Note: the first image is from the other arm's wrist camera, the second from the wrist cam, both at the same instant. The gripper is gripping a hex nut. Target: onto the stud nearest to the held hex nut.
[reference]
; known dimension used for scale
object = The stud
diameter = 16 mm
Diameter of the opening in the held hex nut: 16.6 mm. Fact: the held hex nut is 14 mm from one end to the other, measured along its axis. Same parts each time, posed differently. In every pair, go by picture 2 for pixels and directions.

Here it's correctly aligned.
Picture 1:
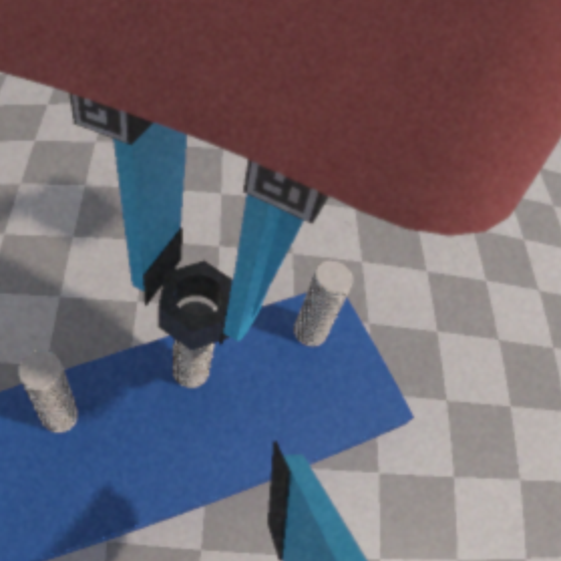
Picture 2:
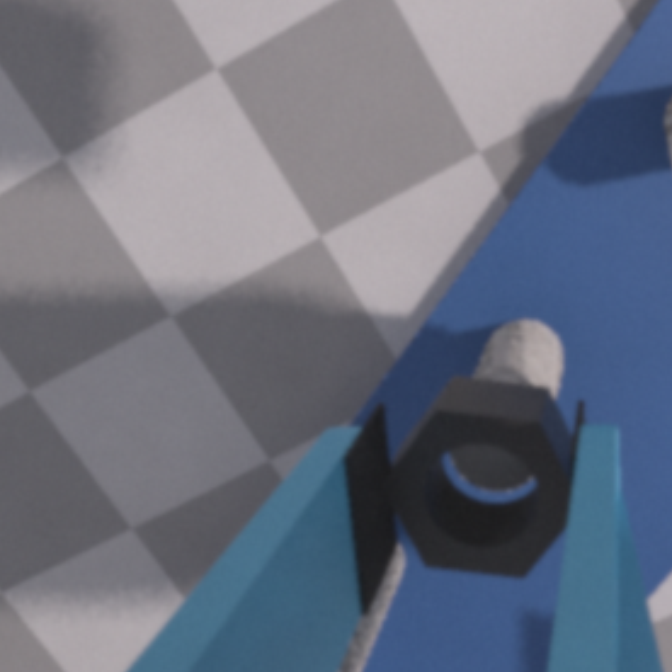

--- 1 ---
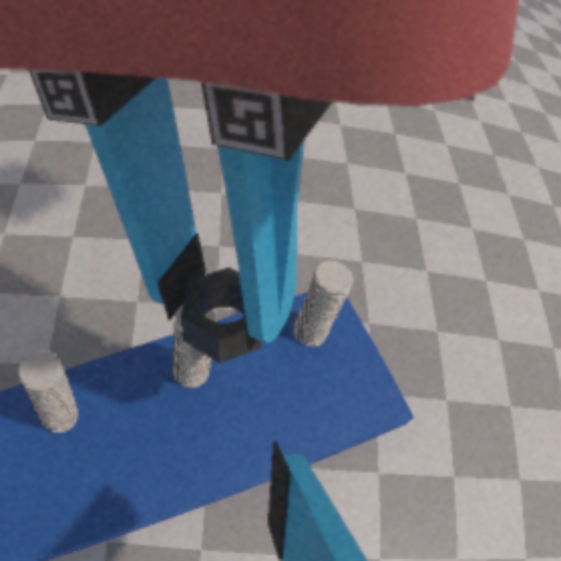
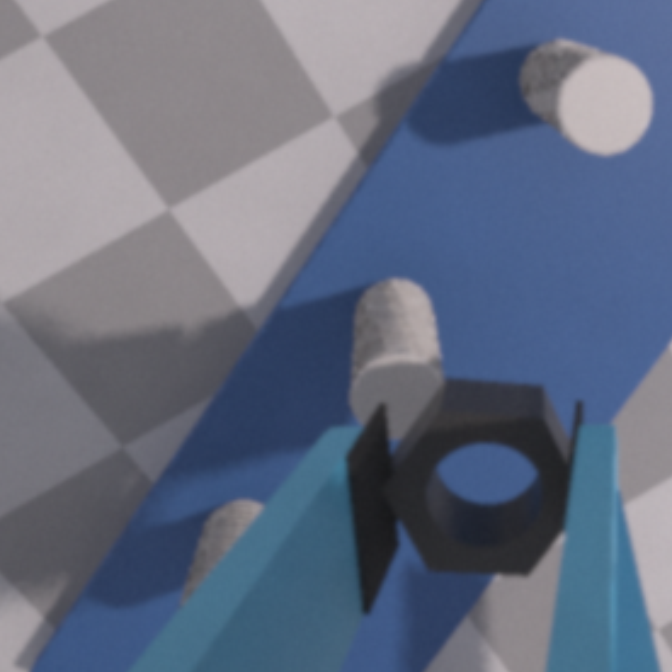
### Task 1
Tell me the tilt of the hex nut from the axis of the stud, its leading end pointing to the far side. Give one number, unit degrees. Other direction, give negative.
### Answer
3
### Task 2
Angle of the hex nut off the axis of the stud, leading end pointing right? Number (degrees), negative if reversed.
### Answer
8
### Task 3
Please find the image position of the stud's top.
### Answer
x=398, y=398
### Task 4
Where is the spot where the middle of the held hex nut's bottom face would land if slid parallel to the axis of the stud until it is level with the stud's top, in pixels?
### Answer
x=480, y=420

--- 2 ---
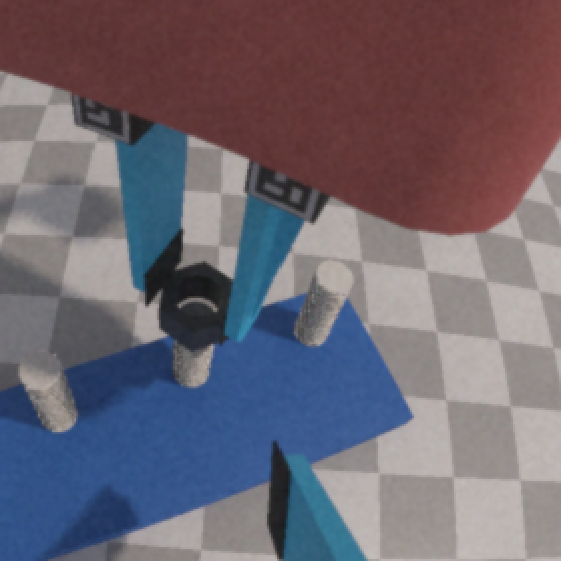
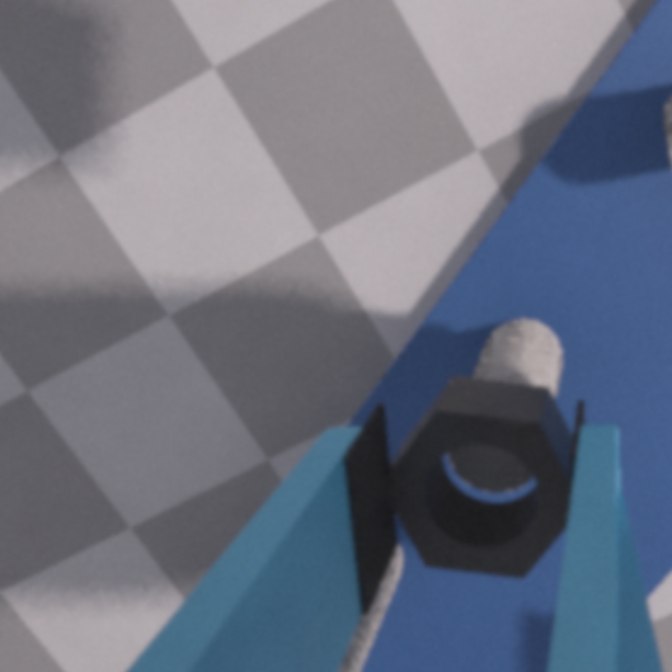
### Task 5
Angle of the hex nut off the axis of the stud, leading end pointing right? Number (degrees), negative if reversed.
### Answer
0
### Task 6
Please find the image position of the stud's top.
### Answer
x=494, y=451
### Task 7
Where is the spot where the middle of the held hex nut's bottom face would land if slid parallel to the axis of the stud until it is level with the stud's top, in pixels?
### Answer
x=495, y=451

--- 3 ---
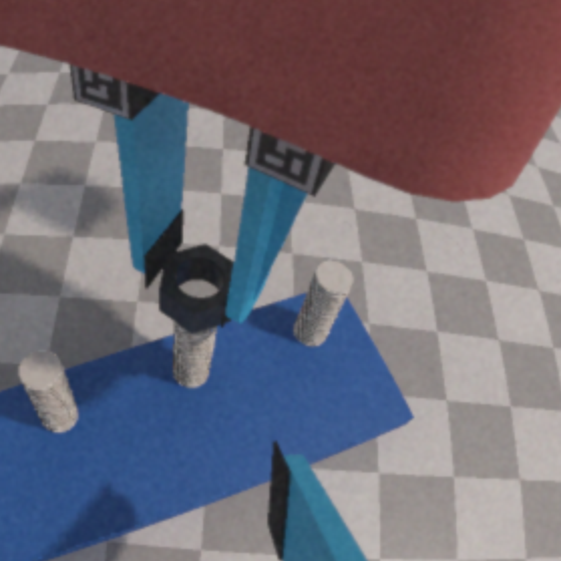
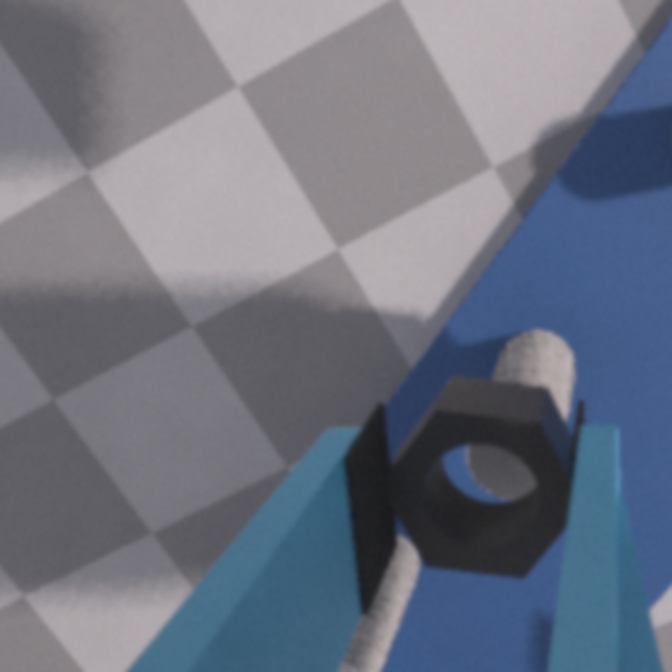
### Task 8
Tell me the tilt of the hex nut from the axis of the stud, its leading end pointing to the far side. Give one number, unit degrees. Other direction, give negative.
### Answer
0
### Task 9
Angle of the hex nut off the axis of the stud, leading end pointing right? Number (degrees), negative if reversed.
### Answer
0
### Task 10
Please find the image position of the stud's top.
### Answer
x=512, y=459
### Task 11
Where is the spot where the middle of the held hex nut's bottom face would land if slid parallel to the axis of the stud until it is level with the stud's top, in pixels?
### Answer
x=499, y=439

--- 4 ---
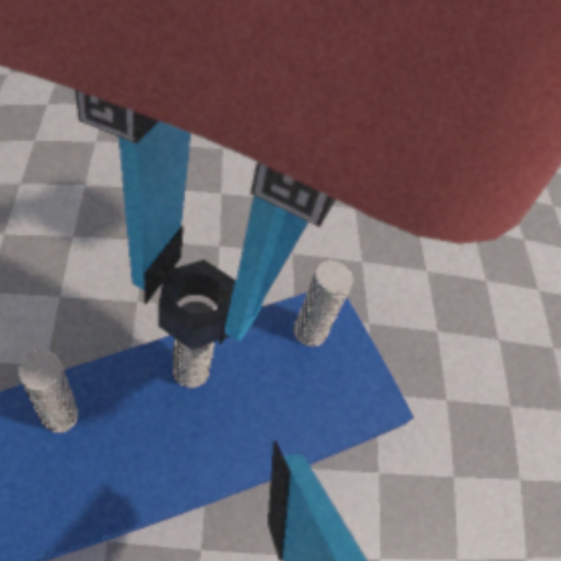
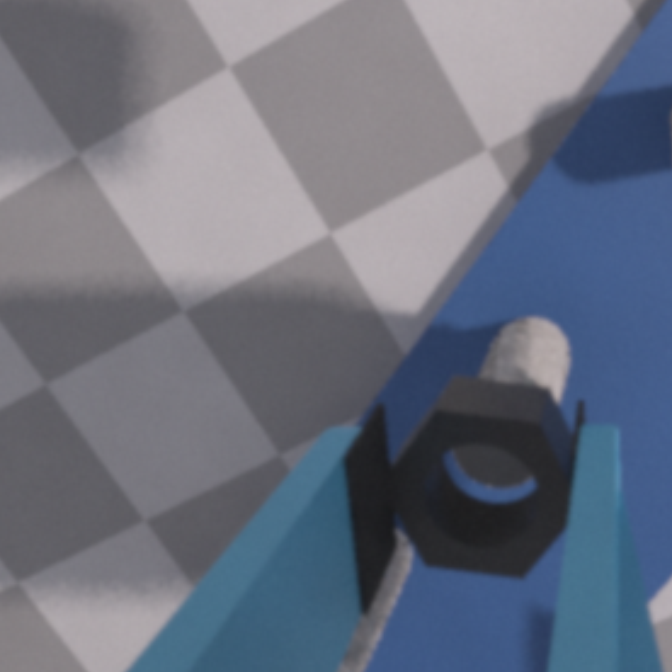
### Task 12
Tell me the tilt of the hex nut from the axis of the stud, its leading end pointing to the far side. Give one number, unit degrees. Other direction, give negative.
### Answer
0
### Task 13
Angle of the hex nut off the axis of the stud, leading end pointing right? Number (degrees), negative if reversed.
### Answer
0
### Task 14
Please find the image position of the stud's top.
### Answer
x=498, y=447
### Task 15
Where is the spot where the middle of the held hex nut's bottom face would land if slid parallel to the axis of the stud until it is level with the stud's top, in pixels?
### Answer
x=498, y=448
